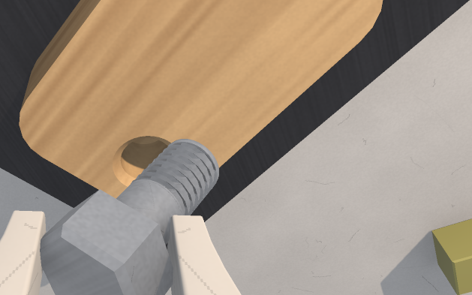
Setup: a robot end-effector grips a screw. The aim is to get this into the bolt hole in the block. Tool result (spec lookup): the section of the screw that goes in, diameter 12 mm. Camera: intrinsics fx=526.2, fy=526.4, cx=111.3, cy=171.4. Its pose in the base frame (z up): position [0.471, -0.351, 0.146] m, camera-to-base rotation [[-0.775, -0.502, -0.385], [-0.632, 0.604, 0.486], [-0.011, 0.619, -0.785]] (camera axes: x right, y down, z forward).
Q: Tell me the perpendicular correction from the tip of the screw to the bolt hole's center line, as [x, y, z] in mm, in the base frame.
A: [-4.0, 16.7, 0.0]

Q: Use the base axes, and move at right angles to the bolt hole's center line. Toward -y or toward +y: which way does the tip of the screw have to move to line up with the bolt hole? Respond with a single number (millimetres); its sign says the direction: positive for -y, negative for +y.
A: -17

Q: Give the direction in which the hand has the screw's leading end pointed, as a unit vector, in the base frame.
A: [-0.41, -0.37, -0.83]

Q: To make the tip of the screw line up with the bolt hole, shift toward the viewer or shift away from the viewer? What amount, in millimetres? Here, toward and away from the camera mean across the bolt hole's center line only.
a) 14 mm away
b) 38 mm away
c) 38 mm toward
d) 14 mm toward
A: a

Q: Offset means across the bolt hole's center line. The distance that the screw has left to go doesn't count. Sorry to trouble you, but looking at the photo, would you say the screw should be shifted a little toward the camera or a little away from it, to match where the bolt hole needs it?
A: away

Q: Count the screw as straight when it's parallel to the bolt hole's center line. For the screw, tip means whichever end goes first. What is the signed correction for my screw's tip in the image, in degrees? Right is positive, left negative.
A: -34°

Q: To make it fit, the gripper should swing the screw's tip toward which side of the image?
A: Left

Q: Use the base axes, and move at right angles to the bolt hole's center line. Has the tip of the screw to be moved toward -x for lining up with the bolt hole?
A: Yes

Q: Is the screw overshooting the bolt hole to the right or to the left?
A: right

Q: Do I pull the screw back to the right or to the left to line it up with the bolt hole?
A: left
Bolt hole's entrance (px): [147, 164]
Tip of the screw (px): [192, 163]
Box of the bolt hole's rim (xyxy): [120, 143, 173, 185]
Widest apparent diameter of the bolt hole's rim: 53 px
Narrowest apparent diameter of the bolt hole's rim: 42 px
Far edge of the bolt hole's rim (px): [150, 184]
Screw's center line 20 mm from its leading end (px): [138, 224]
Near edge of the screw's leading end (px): [191, 138]
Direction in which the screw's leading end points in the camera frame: [0.57, -0.53, 0.63]
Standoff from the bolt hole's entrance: 20 mm
